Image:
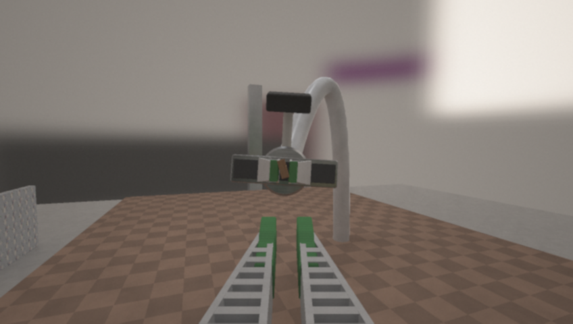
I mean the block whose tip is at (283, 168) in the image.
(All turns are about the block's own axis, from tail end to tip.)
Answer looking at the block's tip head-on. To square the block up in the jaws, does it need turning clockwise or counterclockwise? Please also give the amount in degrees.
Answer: Clockwise, 19 deg
